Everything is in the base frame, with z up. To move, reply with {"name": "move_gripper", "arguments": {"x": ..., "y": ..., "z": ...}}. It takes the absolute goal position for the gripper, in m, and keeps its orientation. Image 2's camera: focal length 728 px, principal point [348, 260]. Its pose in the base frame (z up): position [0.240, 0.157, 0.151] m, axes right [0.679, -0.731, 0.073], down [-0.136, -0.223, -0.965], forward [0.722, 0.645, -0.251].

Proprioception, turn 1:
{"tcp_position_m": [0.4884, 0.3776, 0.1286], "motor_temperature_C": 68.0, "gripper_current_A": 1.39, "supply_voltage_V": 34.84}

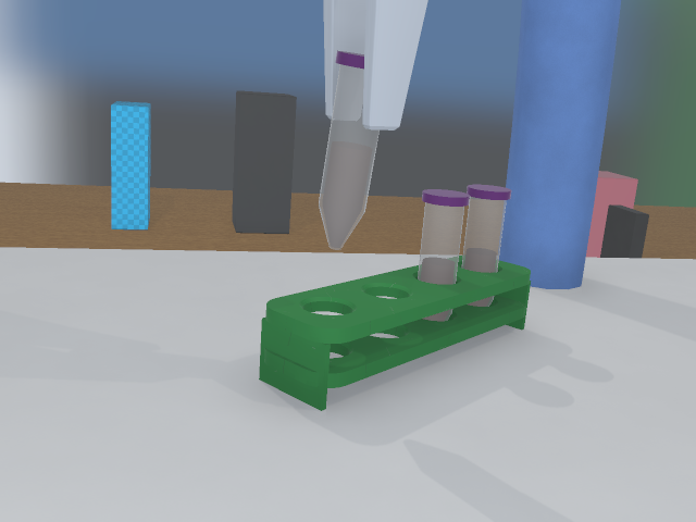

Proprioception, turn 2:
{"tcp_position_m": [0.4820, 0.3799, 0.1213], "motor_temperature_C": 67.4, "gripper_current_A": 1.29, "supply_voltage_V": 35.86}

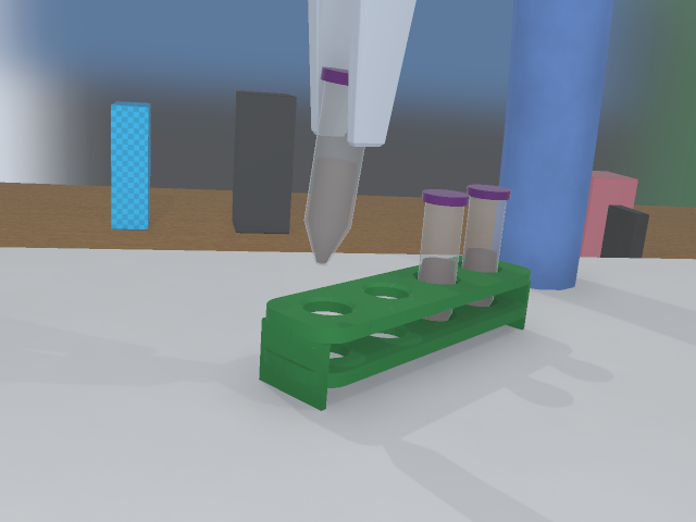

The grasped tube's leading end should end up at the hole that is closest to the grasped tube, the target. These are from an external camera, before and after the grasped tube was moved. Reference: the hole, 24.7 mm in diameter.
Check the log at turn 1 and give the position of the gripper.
[0.4884, 0.3776, 0.1286]

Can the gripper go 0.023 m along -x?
{"name": "move_gripper", "arguments": {"x": 0.4590, "y": 0.3799, "z": 0.1213}}
